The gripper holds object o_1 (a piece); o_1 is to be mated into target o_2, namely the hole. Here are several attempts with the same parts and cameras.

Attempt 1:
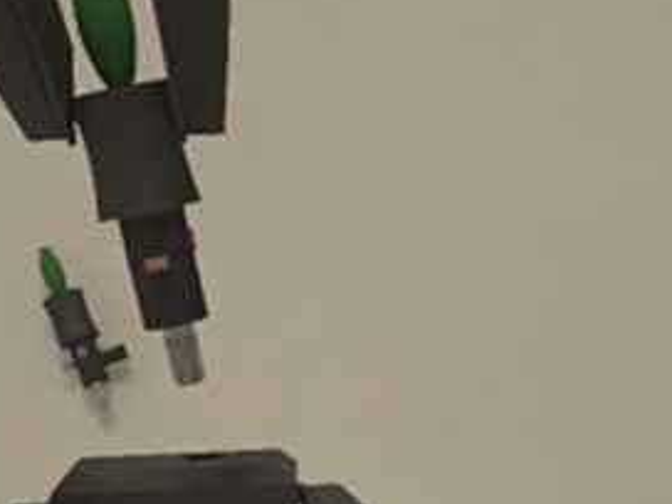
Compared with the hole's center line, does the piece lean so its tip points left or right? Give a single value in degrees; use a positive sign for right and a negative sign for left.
9
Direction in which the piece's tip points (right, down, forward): [0.19, 0.92, 0.34]

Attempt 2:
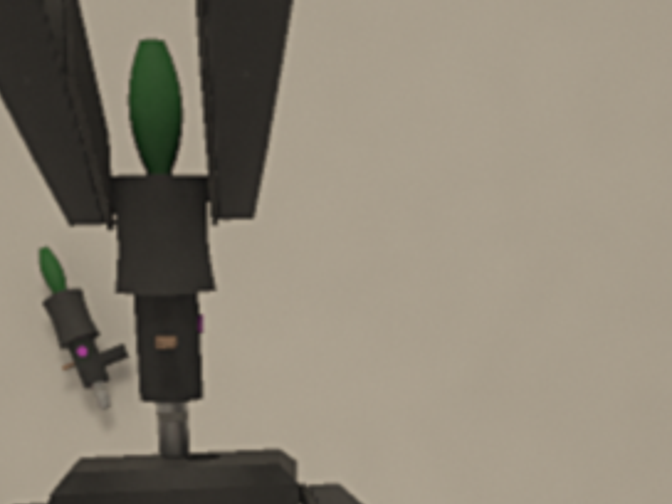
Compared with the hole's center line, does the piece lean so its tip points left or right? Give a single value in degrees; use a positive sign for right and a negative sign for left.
-1
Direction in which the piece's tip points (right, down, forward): [0.02, 0.96, 0.29]

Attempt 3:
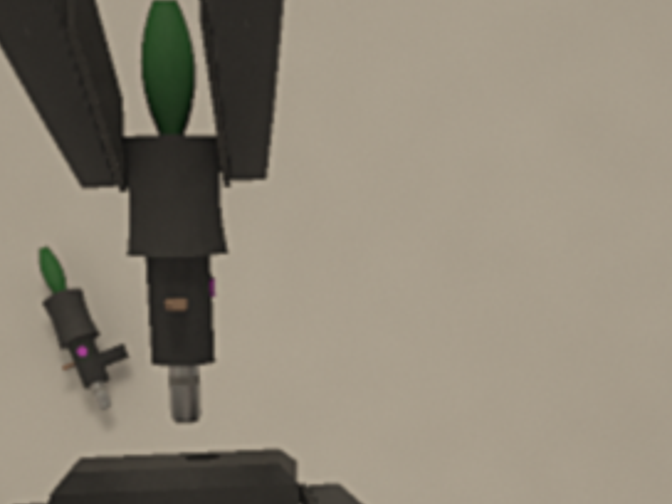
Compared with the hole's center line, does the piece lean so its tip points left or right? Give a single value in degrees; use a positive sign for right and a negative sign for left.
-1
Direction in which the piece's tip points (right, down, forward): [0.01, 0.95, 0.30]

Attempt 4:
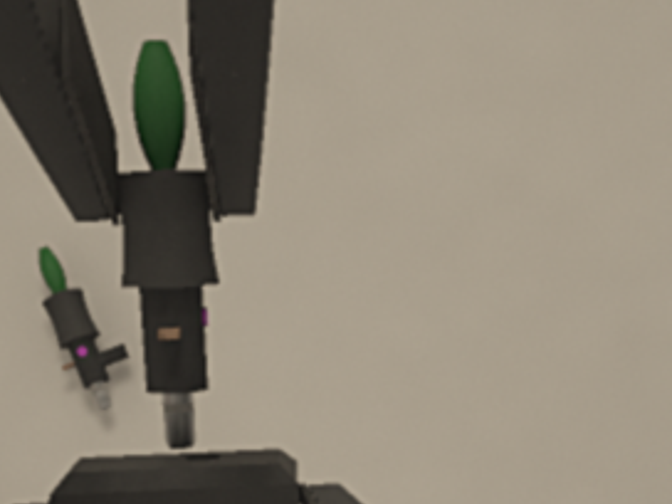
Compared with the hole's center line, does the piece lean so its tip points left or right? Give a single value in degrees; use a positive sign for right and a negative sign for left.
-1
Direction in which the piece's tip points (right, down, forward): [0.03, 0.96, 0.28]

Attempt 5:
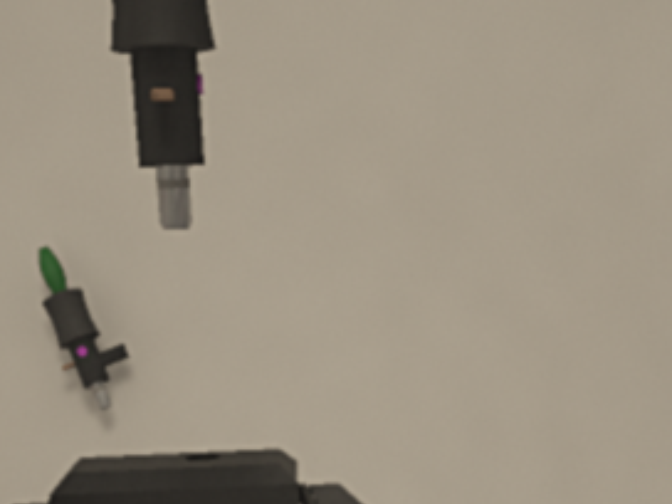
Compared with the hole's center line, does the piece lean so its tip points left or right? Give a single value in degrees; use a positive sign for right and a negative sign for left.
0
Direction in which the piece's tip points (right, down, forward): [0.04, 0.95, 0.30]

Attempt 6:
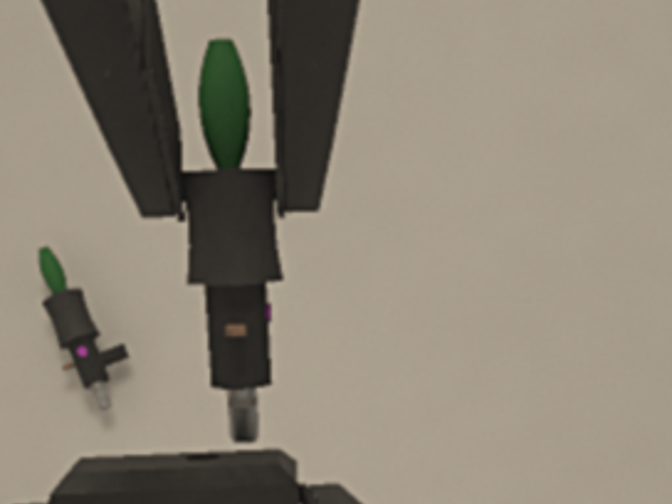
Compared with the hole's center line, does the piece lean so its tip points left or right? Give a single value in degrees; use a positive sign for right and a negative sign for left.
0
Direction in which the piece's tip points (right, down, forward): [0.04, 0.95, 0.30]

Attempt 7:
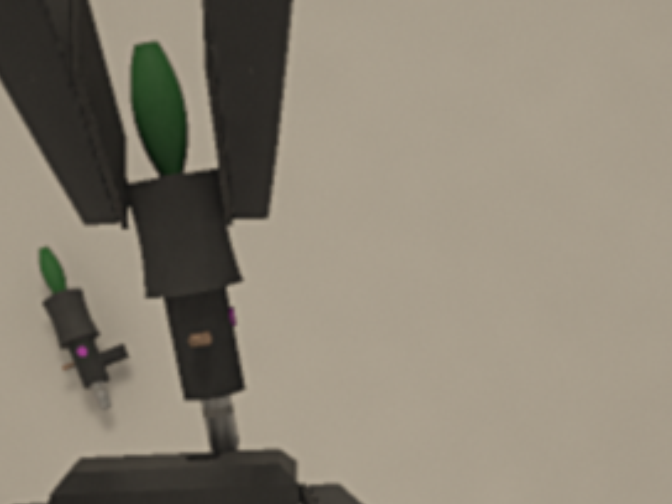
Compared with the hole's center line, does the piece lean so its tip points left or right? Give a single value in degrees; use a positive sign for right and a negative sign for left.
7
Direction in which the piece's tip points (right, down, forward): [0.16, 0.94, 0.31]
